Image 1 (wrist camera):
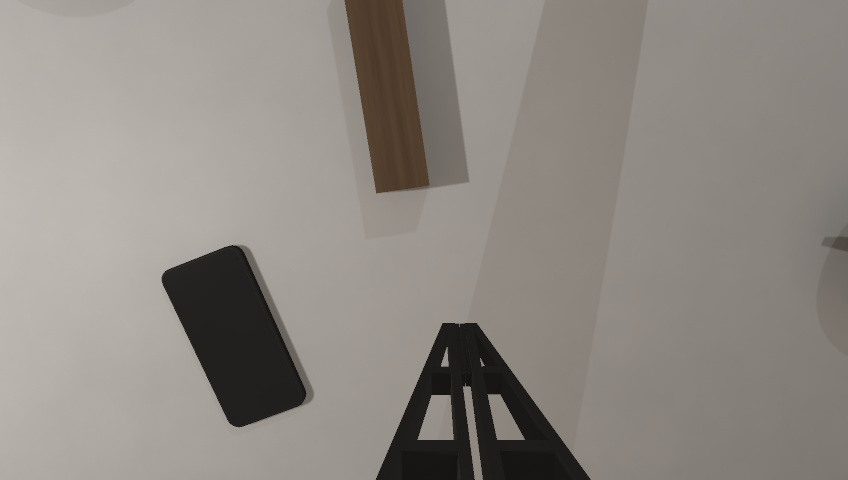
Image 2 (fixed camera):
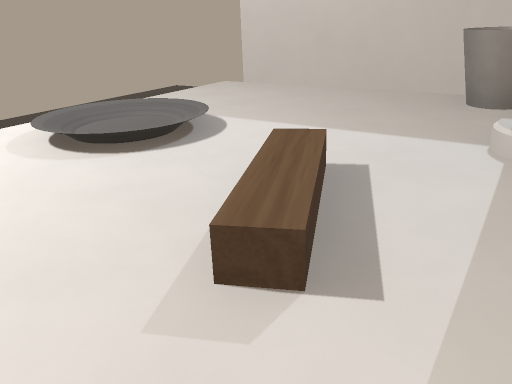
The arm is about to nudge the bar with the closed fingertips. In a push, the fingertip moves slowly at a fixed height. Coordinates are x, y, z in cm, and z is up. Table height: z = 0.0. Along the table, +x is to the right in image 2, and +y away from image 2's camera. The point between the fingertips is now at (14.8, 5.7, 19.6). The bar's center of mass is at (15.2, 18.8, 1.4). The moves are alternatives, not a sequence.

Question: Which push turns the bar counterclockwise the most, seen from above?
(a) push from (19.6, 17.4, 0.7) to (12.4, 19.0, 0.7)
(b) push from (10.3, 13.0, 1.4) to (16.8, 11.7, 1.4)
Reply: (b)
